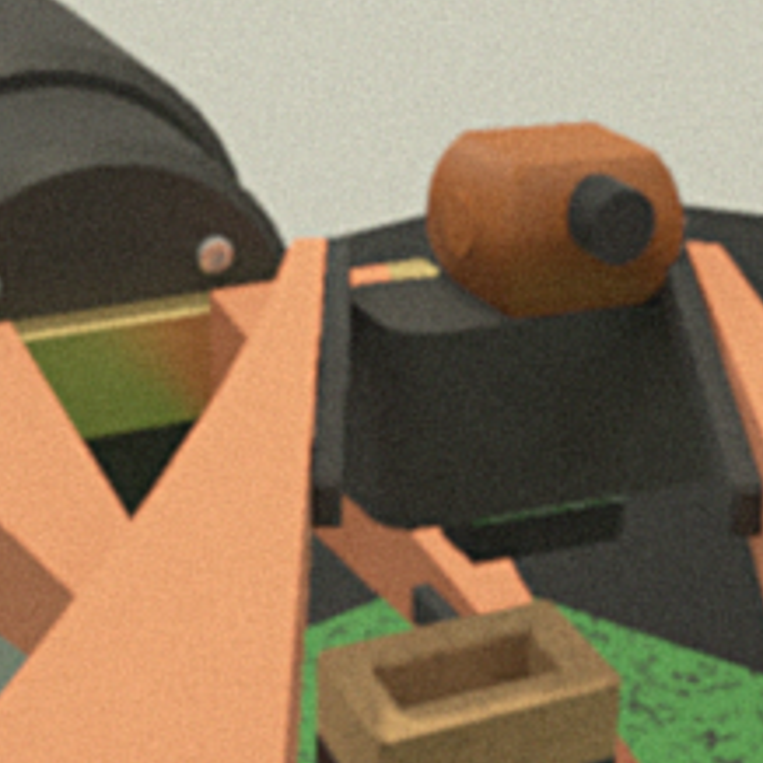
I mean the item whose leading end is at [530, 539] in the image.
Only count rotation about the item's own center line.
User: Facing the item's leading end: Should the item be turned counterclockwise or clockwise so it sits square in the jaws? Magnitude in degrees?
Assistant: counterclockwise, 27°
